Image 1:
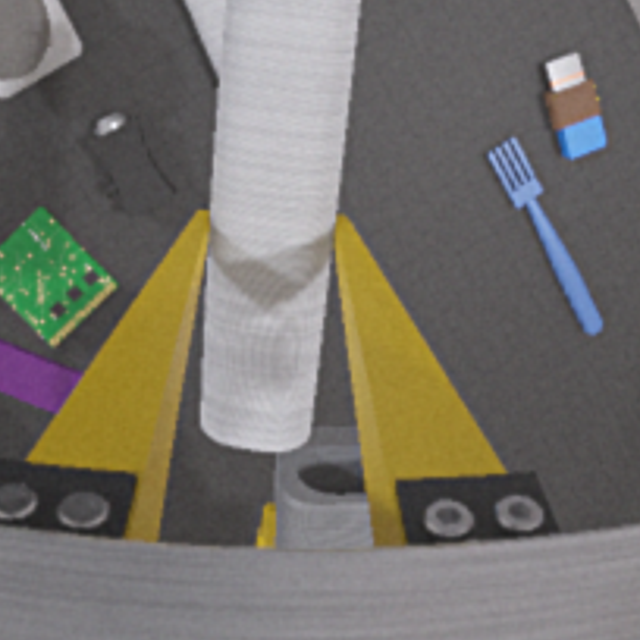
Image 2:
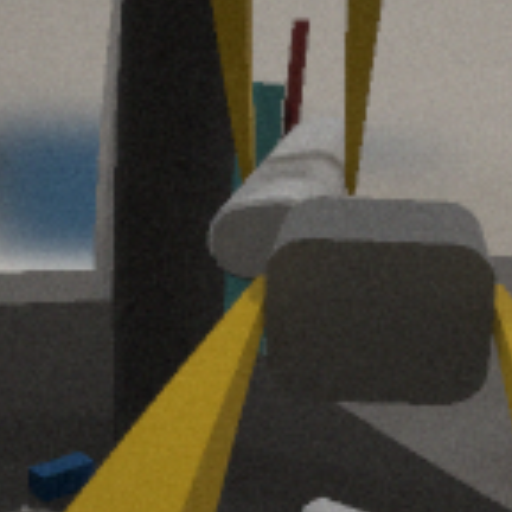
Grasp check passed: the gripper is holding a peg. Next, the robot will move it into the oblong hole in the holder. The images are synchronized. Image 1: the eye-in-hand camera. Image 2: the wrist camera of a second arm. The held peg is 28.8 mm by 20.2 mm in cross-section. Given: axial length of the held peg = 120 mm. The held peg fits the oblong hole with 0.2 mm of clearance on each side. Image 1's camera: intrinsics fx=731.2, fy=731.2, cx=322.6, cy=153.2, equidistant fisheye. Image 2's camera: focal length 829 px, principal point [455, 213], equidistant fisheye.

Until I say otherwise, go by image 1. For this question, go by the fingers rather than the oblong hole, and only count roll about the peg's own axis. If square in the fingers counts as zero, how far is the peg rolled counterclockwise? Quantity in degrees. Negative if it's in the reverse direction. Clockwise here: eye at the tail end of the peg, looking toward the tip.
-9
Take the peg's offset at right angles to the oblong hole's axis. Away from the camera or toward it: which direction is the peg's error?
Toward the camera.
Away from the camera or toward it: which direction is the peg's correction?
Away from the camera.
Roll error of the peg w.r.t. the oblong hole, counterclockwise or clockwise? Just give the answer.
Clockwise
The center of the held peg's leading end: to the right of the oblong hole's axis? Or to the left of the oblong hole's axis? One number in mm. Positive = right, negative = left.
-26.0
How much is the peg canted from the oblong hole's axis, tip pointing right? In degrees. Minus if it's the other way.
-2
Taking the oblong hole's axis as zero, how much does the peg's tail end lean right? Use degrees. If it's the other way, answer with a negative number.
2
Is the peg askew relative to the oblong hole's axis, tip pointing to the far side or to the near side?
Near side
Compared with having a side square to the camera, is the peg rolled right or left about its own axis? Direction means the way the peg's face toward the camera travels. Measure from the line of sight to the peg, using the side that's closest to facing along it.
Left
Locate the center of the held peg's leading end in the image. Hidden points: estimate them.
[255, 429]
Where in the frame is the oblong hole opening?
[349, 469]
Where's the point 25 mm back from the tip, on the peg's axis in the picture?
[261, 349]
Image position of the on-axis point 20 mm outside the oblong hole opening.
[356, 413]
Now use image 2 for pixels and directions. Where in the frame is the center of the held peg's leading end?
[263, 240]
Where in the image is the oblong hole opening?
[369, 260]
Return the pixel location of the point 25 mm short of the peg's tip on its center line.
[281, 212]
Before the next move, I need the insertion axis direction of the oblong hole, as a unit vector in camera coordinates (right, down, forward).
[0.06, 0.31, -0.95]
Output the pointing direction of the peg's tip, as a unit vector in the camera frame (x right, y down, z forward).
[0.03, 0.27, -0.96]
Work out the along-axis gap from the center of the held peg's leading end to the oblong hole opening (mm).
13.2
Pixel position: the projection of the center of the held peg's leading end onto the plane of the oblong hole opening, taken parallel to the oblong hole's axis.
[255, 261]
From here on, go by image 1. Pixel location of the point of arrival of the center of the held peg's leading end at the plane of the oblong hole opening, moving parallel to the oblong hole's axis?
[254, 465]
